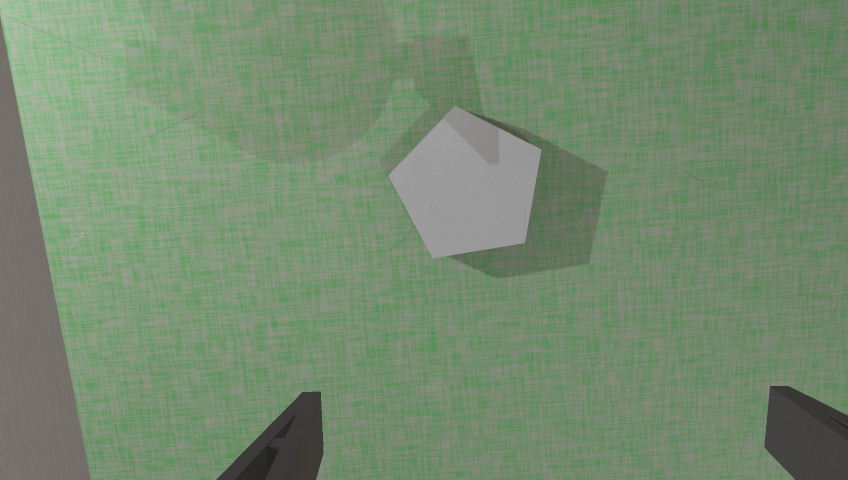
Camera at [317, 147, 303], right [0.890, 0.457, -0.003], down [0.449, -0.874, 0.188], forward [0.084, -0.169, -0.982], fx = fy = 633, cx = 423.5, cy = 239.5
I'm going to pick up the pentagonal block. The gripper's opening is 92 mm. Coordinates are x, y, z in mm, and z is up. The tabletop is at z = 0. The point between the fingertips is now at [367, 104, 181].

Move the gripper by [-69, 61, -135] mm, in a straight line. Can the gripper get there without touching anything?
Yes.
